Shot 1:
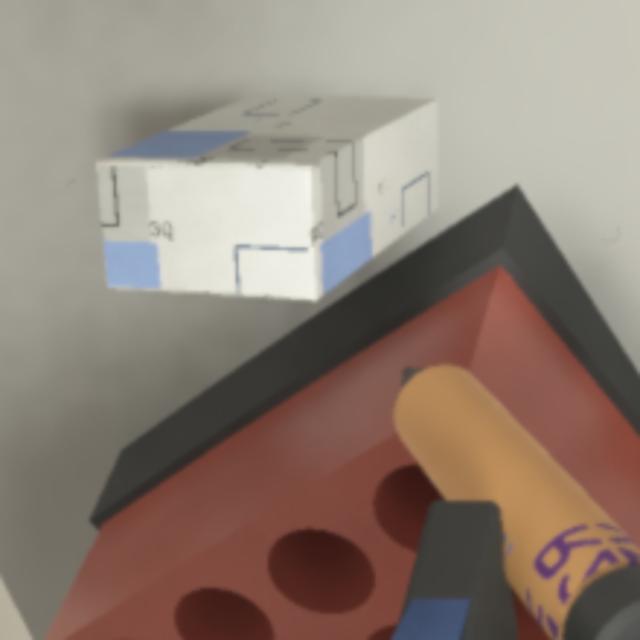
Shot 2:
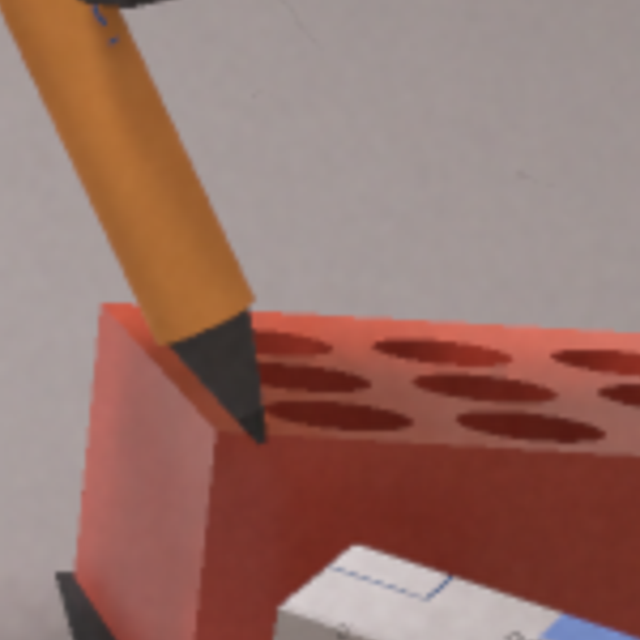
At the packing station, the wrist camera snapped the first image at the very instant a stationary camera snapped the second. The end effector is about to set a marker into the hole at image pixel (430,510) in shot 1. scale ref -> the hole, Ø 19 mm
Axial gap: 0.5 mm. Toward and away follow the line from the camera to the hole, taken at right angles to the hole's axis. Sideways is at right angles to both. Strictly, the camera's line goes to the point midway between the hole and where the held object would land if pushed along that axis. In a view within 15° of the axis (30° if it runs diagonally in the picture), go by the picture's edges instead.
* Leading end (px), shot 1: (407, 371)
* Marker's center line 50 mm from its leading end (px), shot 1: (523, 508)
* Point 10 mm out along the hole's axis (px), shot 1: (419, 550)
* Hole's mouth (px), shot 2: (338, 415)
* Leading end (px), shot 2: (262, 442)
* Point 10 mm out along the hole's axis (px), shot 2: (346, 339)
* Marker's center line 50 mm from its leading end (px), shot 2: (93, 81)
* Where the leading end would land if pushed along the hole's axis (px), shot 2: (262, 446)
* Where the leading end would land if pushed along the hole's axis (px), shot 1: (407, 369)

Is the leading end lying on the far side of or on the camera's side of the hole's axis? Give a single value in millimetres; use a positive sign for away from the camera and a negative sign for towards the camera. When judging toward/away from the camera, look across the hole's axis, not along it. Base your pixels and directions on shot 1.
-24.8

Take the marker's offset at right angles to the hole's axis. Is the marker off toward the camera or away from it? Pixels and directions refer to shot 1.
toward

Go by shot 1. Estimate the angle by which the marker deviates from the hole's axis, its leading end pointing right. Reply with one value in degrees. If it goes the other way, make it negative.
-22

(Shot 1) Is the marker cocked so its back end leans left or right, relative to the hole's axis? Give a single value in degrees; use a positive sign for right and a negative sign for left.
+22

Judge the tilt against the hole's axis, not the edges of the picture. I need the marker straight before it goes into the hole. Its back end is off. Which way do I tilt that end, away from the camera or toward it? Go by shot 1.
Away from the camera.

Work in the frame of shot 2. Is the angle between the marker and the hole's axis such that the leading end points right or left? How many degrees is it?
Right, 30°

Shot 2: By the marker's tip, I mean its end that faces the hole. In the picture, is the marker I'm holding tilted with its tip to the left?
No
